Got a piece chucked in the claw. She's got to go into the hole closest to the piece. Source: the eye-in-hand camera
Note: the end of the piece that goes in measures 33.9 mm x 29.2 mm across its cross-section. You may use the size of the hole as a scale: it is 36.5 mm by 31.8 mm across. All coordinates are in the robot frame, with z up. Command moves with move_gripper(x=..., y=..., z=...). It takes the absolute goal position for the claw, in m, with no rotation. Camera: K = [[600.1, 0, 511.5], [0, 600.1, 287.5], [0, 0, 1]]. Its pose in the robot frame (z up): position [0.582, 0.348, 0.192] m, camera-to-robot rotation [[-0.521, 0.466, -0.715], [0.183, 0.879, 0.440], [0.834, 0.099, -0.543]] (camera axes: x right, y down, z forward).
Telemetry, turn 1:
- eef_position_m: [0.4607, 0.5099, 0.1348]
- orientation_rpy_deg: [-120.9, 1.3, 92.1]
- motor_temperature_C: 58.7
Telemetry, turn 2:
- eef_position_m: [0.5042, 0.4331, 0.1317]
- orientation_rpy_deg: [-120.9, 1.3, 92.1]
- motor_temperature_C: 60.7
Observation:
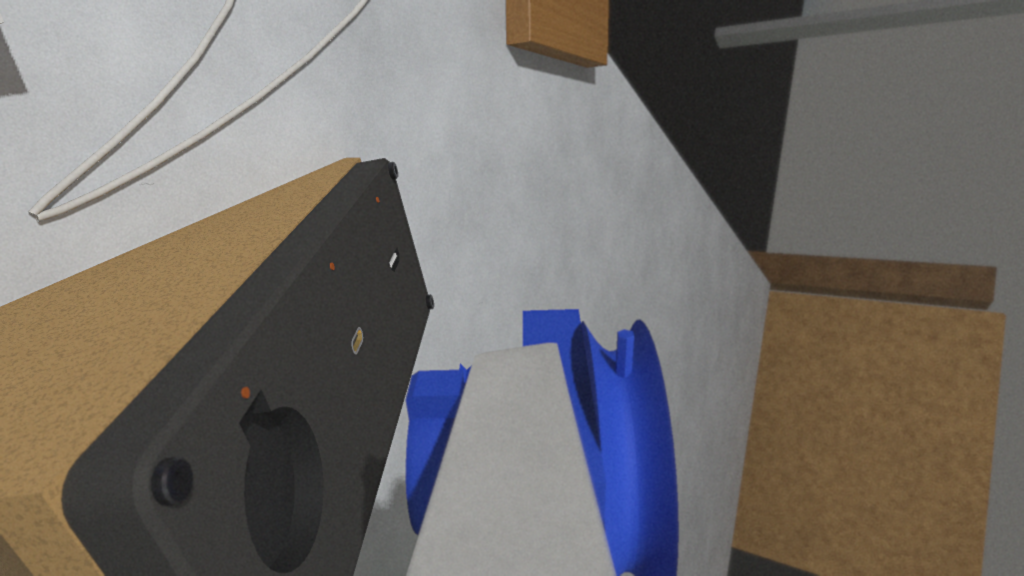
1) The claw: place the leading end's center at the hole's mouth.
move_gripper(x=0.5204, y=0.4330, z=0.1101)
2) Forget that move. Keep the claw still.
move_gripper(x=0.5042, y=0.4331, z=0.1317)
